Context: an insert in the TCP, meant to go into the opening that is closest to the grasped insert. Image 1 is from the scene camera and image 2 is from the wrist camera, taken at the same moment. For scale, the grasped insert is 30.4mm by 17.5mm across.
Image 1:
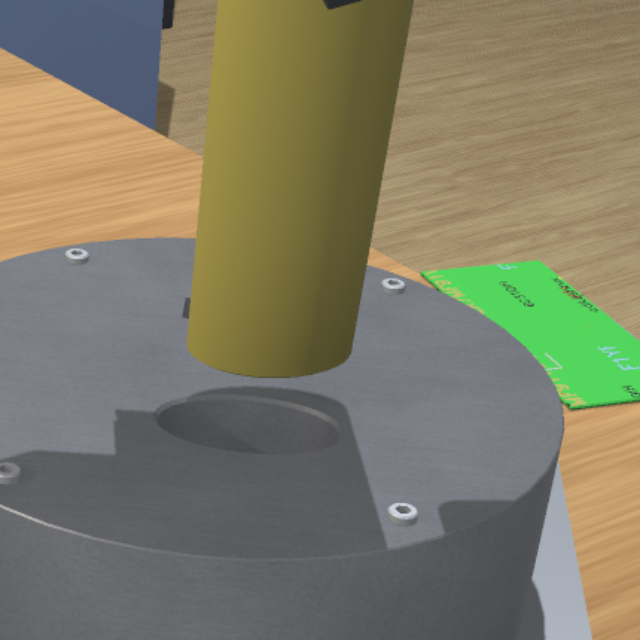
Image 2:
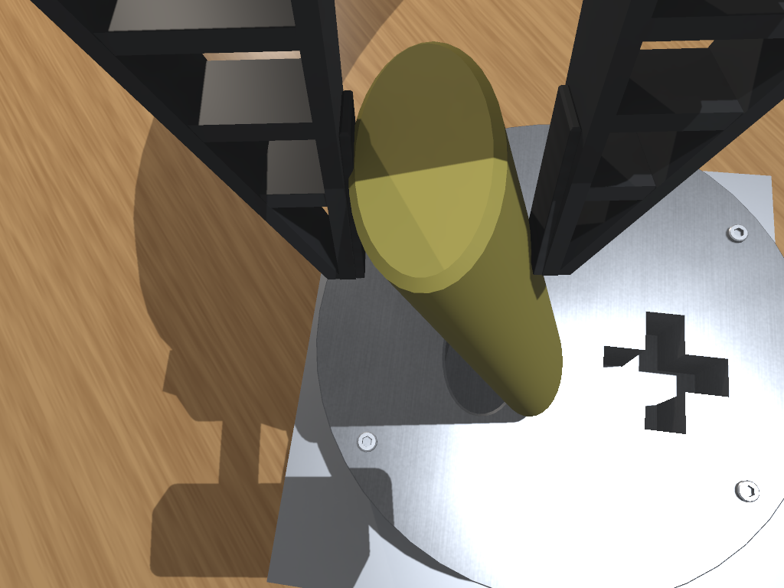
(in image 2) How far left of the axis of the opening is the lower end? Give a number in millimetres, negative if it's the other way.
-9.8
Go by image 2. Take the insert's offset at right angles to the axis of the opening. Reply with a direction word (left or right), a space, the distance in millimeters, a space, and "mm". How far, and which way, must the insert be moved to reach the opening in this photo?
left 9.8 mm
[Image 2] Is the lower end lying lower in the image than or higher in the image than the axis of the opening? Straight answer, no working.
Lower
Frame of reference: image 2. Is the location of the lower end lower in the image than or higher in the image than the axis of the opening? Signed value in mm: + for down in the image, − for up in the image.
3.6
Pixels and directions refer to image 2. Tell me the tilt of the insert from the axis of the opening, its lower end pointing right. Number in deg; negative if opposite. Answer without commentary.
13
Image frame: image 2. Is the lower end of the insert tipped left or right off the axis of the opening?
Right
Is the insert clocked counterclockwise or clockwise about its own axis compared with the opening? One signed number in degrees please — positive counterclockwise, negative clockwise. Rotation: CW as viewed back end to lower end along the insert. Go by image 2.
8
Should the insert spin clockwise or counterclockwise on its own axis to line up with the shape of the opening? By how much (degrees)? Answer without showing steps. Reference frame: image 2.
8° clockwise
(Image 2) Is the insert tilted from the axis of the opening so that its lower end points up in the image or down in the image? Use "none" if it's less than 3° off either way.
none
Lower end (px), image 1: (268, 351)
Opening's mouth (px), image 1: (248, 423)
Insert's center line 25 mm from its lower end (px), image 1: (283, 240)
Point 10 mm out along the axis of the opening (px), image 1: (253, 374)
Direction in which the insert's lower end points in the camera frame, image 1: [-0.04, 0.68, 0.73]
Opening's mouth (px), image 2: (483, 350)
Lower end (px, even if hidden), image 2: (526, 355)
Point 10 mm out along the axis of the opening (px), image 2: (485, 342)
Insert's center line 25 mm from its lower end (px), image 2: (513, 330)
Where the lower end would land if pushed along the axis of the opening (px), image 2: (521, 363)
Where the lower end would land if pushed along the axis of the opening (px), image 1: (263, 398)
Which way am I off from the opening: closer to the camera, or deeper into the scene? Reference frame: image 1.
Deeper into the scene.
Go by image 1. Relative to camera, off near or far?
Far
